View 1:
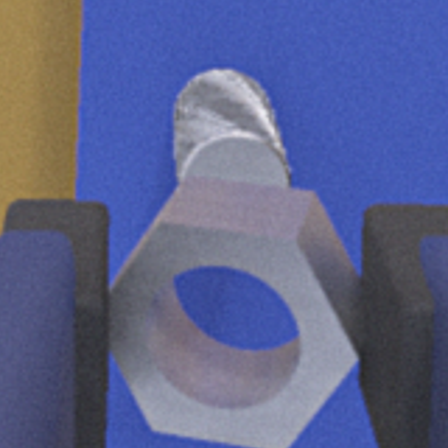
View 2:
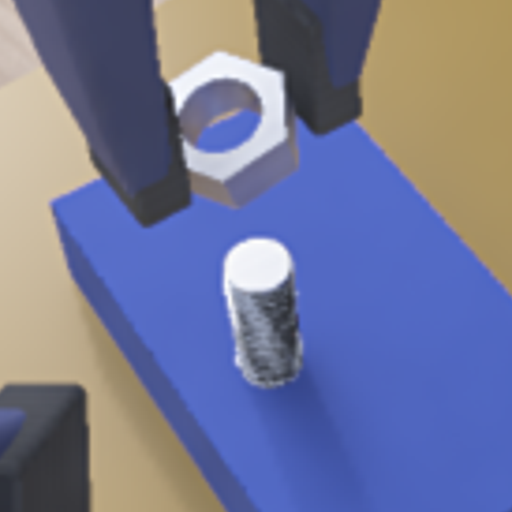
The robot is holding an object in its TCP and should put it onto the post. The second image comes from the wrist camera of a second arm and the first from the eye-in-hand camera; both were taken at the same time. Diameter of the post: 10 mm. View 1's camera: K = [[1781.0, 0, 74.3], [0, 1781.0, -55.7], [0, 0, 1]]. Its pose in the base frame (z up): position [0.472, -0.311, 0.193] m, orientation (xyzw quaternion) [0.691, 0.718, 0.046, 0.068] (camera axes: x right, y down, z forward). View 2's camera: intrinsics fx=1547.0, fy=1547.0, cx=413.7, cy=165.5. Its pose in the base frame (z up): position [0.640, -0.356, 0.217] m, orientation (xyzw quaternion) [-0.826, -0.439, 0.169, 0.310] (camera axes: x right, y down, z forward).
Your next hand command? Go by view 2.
Swing the object's tail end 10° right and 12° farther from the camera, pivoting on its leading end. Move the object 0.7 mm right. Then guide it straight on.
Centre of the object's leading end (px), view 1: (245, 283)
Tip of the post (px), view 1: (235, 186)
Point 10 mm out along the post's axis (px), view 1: (242, 223)
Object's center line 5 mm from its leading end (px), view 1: (232, 314)
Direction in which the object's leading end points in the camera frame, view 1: [0.28, -0.27, 0.92]
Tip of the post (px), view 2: (257, 264)
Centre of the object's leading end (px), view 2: (236, 147)
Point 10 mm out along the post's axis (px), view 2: (251, 219)
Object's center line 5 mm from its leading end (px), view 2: (227, 128)
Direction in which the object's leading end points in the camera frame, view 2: [0.14, 0.46, 0.88]
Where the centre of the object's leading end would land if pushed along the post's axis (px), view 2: (253, 265)
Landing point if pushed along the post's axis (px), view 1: (228, 183)
